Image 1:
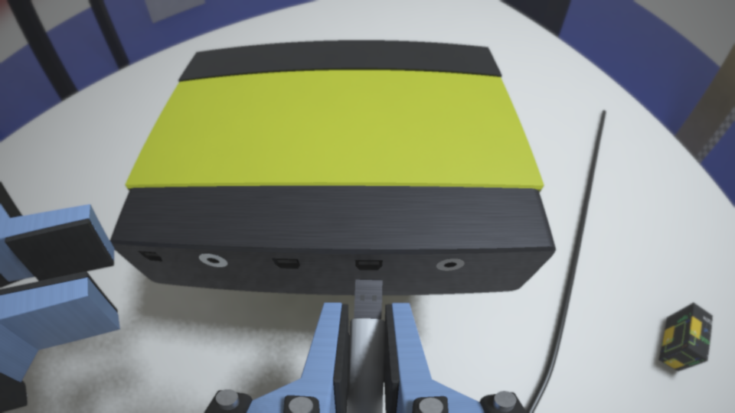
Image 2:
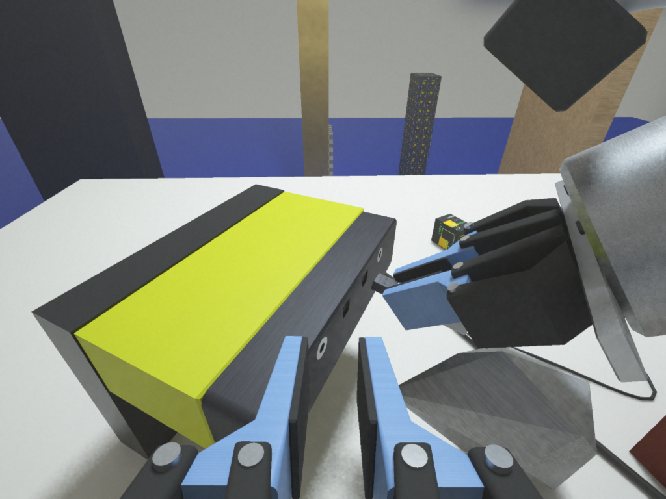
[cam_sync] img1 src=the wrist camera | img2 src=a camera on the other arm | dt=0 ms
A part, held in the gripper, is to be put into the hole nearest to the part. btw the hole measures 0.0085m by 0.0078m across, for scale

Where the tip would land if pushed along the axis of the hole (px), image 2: [364, 278]
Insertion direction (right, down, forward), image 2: [-0.90, -0.24, 0.35]
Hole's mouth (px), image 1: [368, 265]

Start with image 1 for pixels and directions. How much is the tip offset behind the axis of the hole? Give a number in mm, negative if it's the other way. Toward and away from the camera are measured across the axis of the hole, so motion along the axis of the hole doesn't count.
0
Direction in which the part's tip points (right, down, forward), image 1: [0.03, -0.92, 0.40]
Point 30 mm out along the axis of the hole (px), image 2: [418, 294]
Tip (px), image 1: [368, 281]
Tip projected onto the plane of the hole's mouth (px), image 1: [368, 265]
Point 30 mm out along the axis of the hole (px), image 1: [368, 359]
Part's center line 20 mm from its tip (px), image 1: [366, 346]

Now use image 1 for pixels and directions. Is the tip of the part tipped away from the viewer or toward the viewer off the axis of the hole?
Toward

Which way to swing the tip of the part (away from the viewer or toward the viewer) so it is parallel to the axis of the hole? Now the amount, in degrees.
10° away
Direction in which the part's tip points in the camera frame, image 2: [-0.88, -0.40, 0.27]

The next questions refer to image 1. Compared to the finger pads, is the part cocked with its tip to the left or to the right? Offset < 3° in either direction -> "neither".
neither
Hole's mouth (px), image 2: [364, 278]
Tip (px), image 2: [374, 281]

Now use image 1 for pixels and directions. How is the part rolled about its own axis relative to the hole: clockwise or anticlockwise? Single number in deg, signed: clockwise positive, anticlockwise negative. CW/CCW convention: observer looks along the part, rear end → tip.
0

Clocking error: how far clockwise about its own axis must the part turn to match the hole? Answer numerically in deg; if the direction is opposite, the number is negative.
0

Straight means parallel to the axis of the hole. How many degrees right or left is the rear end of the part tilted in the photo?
2° left.

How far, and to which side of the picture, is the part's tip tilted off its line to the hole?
2° to the right
